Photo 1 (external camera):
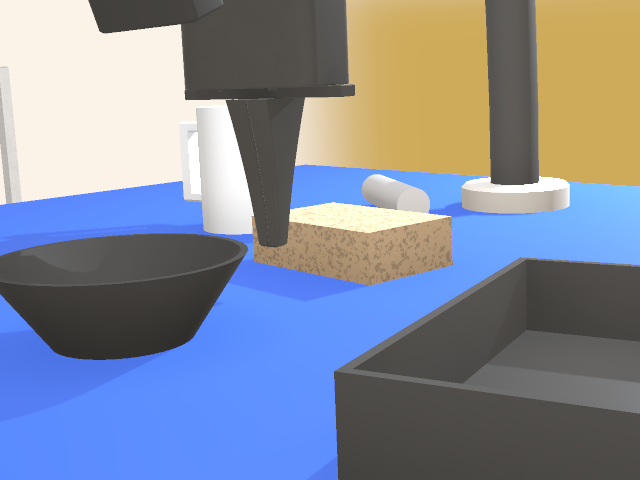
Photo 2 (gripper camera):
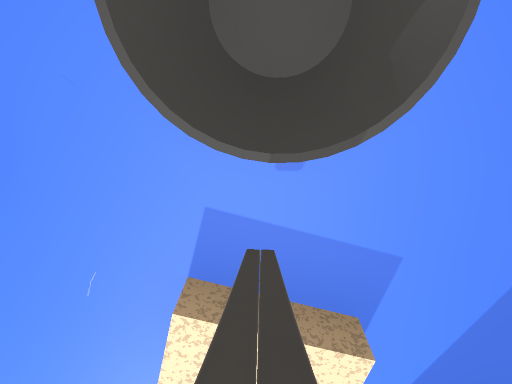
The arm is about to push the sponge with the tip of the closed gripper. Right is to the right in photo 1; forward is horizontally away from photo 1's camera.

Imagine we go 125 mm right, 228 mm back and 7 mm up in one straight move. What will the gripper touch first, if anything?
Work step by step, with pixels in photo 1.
Path of the gripper's tip: (273, 245) to (632, 341)
Height above the table: 25 mm to 32 mm
After 171 mm, a finger hits the tray at (480, 281).
Answer: The tray
